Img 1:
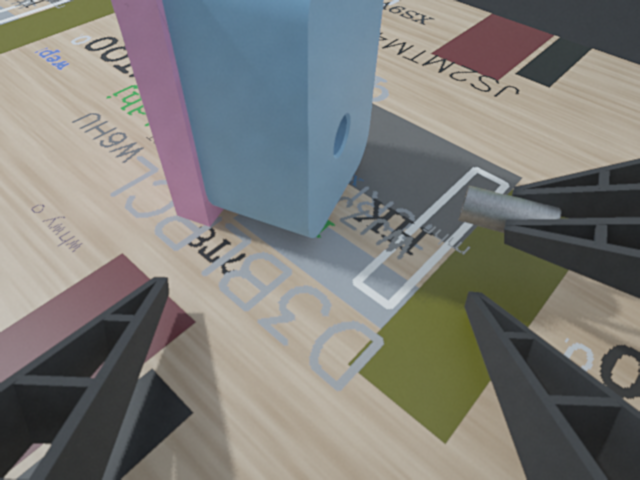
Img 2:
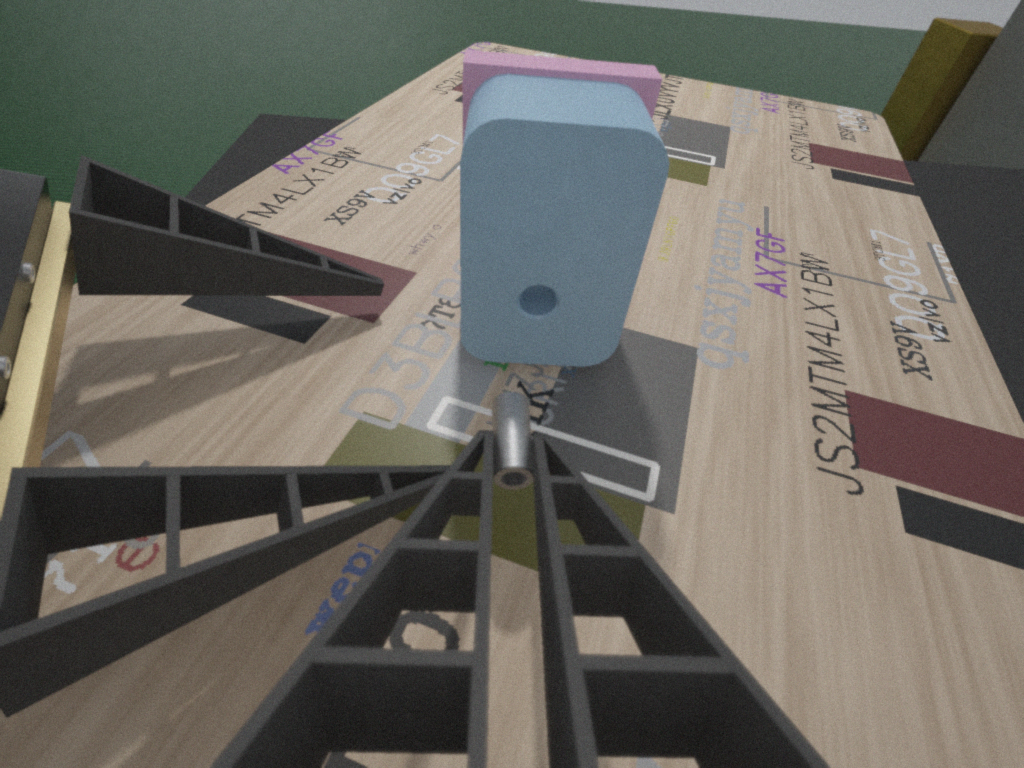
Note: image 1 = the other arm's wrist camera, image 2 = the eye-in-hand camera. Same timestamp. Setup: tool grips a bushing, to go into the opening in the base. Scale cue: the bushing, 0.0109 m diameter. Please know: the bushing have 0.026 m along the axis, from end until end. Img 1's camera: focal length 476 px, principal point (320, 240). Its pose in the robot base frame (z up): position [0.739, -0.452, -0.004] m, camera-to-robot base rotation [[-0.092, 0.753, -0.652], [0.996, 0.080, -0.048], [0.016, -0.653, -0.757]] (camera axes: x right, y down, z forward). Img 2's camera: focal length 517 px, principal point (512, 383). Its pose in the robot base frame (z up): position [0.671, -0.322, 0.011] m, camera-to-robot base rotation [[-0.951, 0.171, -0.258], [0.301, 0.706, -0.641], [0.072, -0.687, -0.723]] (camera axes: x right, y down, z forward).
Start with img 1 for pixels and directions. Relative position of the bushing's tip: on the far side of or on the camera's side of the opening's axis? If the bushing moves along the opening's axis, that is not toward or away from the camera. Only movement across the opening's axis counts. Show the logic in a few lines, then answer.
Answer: Img 1: tip at (463, 203), opening at (342, 135)
Img 2: tip at (510, 404), opening at (538, 302)
Let g be the gap along the axis, d the offset away from img 1's camera, and s the offset downward in img 1
s ≈ 9.8 mm
In img 1 it looks 40.5 mm out along the axis: 0.96 g + 0.26 d - 0.01 s = 40.5
In img 2 it looks -9.6 mm across the axis (right is positive): 0.66 d - 0.75 s = -9.6
Solving: g = 43.2 mm, d = -3.4 mm
Final answer: Camera's side
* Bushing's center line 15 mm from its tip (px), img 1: (514, 216)
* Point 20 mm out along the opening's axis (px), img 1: (401, 152)
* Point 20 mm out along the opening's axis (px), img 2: (540, 340)
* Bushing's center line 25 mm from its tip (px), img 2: (513, 475)
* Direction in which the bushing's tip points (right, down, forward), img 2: [-0.04, -0.73, 0.69]
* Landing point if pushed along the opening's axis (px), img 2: (511, 312)
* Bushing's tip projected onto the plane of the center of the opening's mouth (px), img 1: (331, 164)
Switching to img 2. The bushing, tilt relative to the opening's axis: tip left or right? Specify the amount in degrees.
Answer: Left, 2°
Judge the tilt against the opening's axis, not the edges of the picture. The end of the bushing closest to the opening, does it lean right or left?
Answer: It leans left.
